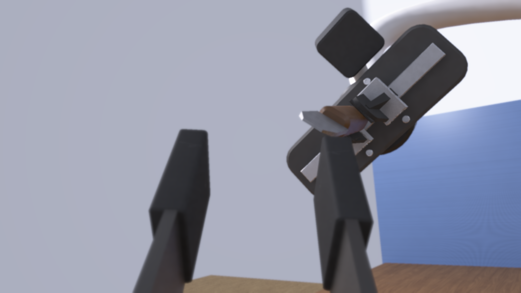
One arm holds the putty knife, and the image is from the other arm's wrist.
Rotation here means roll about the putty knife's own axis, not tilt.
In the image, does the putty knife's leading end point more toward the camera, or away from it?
toward
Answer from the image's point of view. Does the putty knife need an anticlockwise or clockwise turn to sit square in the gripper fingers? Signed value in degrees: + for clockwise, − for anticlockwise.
+14
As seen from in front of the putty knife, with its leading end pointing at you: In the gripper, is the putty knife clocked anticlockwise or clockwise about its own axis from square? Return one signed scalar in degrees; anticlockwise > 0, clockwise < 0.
+14
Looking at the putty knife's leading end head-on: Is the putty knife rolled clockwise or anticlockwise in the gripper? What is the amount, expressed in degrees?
14 degrees anticlockwise
